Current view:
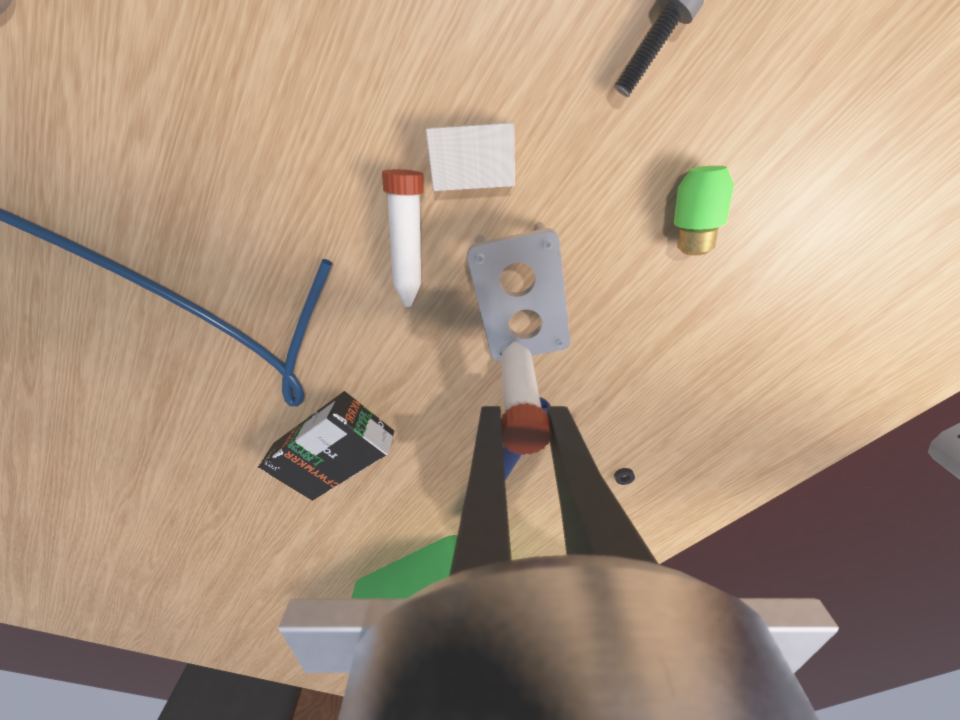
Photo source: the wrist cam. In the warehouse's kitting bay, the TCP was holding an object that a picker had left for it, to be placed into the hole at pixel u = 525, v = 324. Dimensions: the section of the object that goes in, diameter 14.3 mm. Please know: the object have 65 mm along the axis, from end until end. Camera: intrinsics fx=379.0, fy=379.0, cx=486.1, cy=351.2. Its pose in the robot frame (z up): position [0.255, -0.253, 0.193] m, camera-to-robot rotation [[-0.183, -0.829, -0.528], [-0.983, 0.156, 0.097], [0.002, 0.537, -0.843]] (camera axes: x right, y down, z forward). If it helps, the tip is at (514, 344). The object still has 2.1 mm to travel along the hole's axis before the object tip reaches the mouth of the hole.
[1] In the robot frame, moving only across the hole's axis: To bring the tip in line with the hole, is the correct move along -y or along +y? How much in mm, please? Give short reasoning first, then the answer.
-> Move right ≈ 6.7 mm, along [-0.01, -1.00, 0.00]
Move farther from the camera ≈ -9.0 mm, along [-1.00, 0.01, 0.00]
y: 6.7 × -1.0 + -9.0 × 0.01 = -6.8 mm
Final answer: -y, 6.8 mm
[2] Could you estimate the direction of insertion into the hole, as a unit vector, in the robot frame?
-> [0.00, 0.00, -1.00]
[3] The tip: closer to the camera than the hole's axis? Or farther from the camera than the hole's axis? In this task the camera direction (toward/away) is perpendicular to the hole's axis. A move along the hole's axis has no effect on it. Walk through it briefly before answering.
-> Tip at (514, 344), hole at (525, 324)
Gap along the axis ≈ 2.1 mm
Pushed straight in, it lands at (514, 342)
Its miss has a component of 15.7 px farther from the camera
Scale that way ≈ 1.74 px/mm
Offset = 15.7 / 1.74 = 9.0 mm
Final answer: farther
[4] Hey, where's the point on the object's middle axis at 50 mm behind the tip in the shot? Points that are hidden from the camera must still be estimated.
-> (522, 409)
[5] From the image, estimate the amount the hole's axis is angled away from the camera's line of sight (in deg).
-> 29°
